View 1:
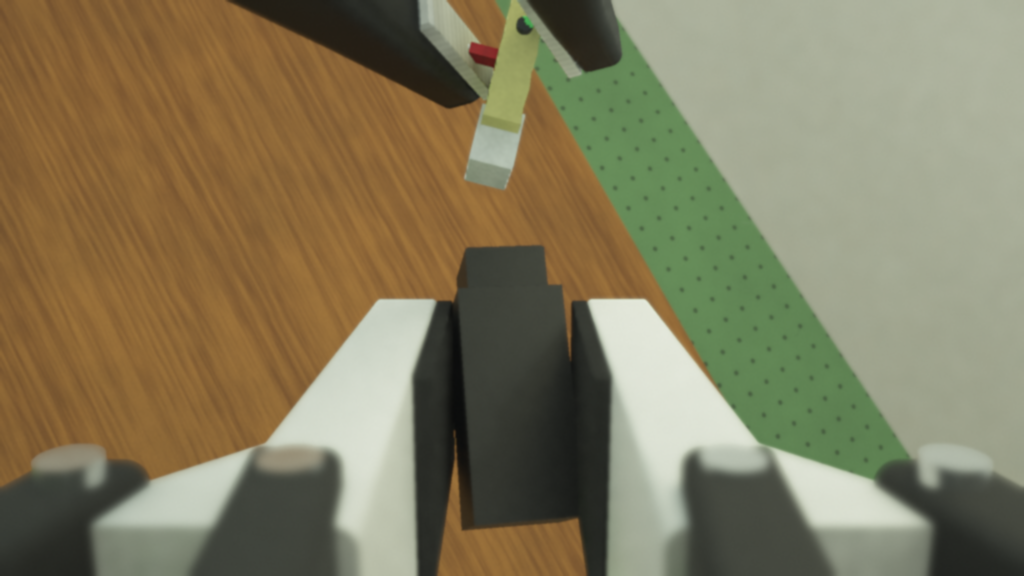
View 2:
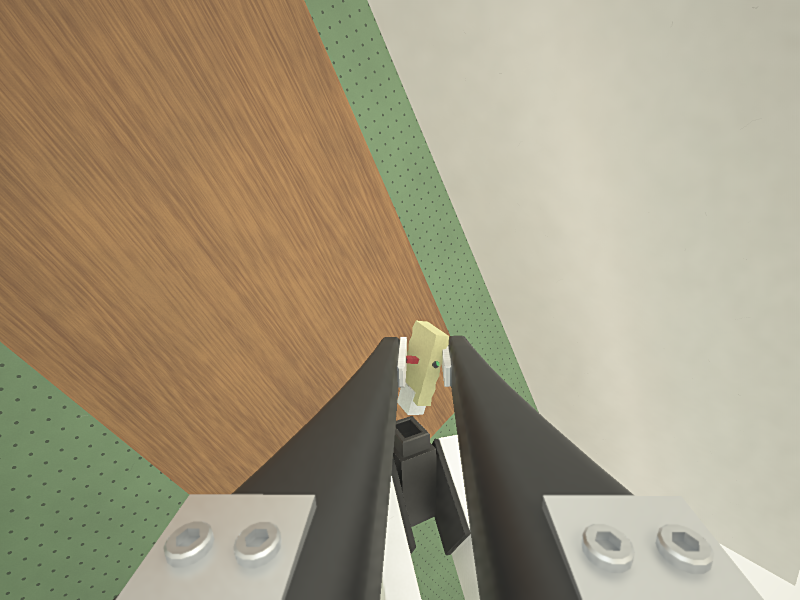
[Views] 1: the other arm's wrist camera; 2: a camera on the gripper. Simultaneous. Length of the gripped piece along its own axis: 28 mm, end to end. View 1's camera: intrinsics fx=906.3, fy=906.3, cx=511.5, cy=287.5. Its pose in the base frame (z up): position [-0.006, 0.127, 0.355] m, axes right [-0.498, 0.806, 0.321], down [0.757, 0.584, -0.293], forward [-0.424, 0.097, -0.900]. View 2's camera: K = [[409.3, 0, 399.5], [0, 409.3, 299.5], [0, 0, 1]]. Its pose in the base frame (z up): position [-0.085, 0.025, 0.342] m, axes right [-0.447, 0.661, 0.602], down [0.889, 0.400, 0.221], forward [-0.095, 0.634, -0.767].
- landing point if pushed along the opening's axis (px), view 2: [410, 436]
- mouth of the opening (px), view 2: [407, 427]
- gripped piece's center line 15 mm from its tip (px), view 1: [511, 77]
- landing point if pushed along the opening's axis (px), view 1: [493, 249]
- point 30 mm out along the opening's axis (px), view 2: [404, 348]

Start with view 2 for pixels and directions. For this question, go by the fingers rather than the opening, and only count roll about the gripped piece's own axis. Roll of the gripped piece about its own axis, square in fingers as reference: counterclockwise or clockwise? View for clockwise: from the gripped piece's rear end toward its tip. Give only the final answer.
counterclockwise
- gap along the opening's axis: 10.6 mm
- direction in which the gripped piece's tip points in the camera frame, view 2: [-0.24, 0.95, 0.20]

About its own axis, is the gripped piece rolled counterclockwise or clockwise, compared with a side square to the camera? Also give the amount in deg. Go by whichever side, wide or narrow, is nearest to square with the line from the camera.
35.2° counterclockwise

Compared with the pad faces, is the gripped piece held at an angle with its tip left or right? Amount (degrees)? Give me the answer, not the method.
15.8° left
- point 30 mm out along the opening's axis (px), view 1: [481, 65]
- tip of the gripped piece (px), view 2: [409, 408]

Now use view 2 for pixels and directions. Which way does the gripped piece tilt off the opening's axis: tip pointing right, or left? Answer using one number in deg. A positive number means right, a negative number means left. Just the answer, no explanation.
-16.1

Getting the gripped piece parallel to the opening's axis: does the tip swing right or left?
right

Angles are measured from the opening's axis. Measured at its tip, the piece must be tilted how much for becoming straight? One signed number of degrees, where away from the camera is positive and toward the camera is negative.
+5.6°

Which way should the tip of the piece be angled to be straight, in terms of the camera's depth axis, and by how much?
Away from the camera, 5.6°
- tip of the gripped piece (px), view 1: [487, 174]

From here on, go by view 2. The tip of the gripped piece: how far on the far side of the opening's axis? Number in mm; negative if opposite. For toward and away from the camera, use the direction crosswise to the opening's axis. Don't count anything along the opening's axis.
-4.7
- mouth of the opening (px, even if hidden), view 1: [498, 260]

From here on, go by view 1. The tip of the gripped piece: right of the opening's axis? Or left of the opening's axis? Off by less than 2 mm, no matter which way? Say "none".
none

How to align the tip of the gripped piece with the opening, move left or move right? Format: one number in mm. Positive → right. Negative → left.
0.5
